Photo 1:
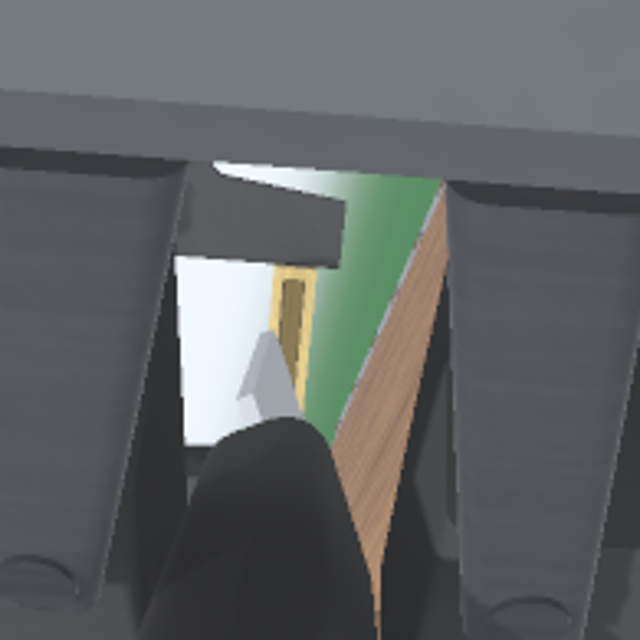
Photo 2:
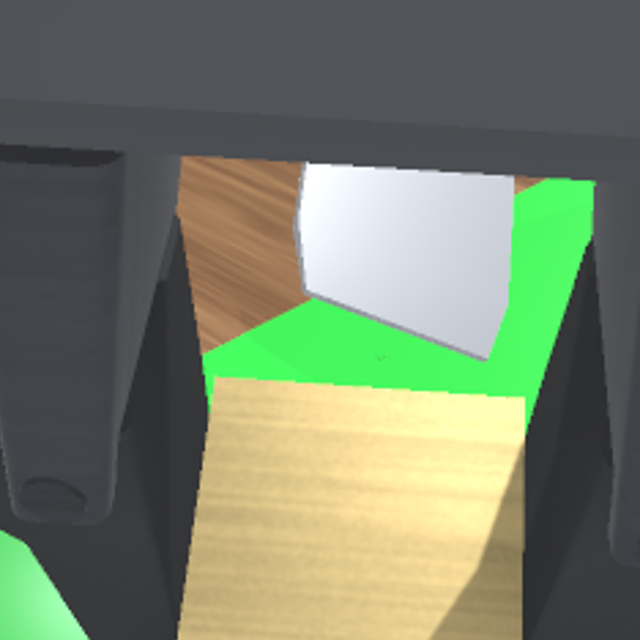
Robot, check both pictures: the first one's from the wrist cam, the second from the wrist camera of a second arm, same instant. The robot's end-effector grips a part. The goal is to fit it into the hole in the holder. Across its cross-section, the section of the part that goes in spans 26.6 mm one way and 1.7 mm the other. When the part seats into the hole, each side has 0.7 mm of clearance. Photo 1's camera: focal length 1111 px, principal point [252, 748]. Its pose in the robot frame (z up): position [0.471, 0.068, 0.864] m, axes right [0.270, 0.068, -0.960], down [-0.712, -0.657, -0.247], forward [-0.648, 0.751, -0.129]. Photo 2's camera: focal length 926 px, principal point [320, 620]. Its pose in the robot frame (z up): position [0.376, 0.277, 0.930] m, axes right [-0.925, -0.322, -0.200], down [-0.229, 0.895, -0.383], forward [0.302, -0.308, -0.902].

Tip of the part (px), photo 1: [300, 418]
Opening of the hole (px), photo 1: [285, 382]
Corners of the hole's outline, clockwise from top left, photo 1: [283, 278], [305, 280], [286, 479], [265, 477]
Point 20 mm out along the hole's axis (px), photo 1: [282, 408]
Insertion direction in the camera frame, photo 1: [0.04, -0.46, 0.89]
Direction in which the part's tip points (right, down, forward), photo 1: [0.06, -0.48, 0.88]
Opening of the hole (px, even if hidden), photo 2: [368, 404]
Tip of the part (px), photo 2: [398, 327]
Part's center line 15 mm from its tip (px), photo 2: [409, 217]
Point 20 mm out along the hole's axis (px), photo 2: [380, 247]
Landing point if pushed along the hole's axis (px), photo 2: [392, 420]
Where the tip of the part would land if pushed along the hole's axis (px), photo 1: [301, 403]

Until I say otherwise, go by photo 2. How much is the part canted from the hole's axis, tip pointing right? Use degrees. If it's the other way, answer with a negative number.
-1.3

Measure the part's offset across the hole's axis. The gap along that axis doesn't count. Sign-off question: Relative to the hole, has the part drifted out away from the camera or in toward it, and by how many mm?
Out away from the camera, 2.7 mm

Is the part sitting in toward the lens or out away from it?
out

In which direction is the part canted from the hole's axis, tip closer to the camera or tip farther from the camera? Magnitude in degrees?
Farther, 0.8 degrees

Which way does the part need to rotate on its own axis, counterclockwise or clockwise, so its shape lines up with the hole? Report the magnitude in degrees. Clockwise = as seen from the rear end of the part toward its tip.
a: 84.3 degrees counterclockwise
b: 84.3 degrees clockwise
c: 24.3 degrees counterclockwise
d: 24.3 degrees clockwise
d

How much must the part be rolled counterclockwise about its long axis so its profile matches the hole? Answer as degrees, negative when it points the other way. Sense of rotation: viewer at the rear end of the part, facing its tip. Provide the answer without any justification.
-24.3

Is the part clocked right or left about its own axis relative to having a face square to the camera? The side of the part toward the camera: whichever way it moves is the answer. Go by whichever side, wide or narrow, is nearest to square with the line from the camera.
Right
